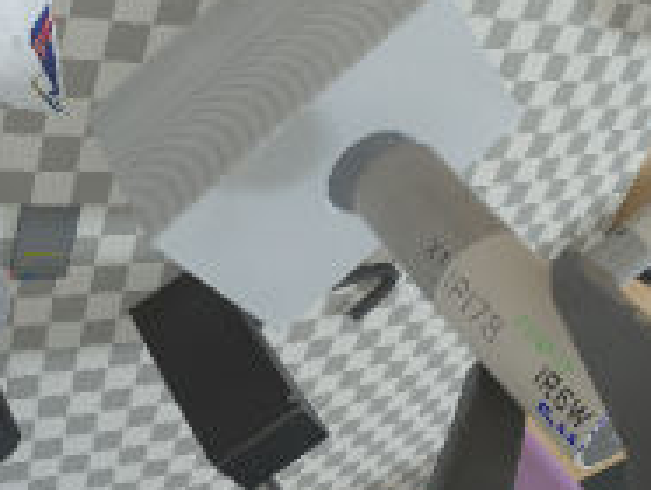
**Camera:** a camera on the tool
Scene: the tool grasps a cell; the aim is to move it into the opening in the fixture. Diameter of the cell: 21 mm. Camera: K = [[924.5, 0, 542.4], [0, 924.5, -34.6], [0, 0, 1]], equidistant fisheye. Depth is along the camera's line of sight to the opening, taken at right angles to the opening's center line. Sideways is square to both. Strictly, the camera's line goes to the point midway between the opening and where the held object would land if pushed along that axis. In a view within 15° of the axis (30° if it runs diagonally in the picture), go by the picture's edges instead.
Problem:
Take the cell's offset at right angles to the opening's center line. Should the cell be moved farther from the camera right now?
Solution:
Yes
